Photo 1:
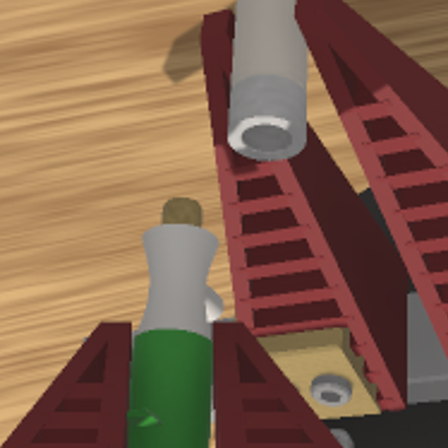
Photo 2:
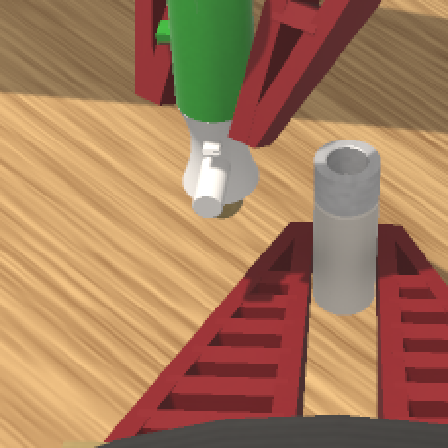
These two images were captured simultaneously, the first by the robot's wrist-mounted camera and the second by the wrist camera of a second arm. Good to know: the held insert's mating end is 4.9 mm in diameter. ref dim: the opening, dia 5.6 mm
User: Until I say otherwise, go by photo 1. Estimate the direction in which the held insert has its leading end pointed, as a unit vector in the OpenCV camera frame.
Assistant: [0.07, -0.77, 0.63]
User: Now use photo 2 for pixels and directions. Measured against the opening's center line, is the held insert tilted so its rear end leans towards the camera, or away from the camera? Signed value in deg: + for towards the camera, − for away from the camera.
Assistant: 3
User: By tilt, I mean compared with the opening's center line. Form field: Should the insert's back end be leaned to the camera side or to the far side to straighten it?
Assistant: The back end should be leaned 3° to the far side.
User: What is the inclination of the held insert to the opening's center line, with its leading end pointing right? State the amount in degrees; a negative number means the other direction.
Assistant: 1
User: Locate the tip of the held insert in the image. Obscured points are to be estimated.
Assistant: (223, 205)
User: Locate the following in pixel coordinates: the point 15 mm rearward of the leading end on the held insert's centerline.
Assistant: (217, 111)
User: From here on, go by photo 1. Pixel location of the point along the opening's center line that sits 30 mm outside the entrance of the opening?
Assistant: (255, 403)
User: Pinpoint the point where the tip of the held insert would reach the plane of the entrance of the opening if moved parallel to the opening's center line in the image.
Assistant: (183, 203)
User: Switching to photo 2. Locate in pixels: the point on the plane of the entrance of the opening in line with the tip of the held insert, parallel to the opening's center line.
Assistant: (223, 207)
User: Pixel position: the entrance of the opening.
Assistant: (347, 160)
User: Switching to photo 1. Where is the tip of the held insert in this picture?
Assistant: (182, 205)
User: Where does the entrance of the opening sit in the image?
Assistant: (266, 139)
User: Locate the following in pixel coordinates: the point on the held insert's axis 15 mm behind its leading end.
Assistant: (174, 325)
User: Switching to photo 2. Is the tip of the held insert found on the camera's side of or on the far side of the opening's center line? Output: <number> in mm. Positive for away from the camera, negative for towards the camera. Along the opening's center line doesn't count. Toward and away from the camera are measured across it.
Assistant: -8
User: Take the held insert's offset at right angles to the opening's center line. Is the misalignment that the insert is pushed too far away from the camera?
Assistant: No
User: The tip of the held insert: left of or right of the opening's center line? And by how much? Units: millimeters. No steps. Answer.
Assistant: 16 mm left
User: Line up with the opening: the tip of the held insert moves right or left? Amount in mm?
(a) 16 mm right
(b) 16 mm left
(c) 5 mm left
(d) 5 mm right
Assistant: a
